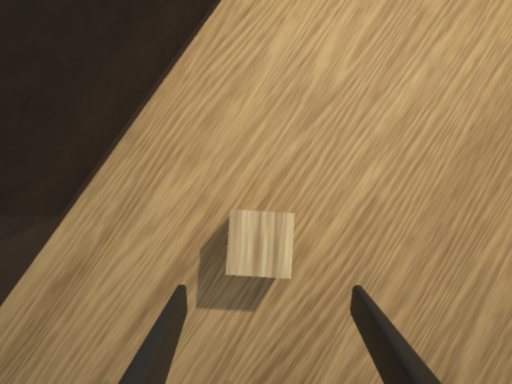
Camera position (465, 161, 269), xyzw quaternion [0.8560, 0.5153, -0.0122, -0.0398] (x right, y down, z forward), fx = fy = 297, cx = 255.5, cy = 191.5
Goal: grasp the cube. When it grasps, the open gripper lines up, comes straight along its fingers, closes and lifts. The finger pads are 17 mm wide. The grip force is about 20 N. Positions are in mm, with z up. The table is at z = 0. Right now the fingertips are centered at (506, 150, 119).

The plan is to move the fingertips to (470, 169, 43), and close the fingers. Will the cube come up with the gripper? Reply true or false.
true
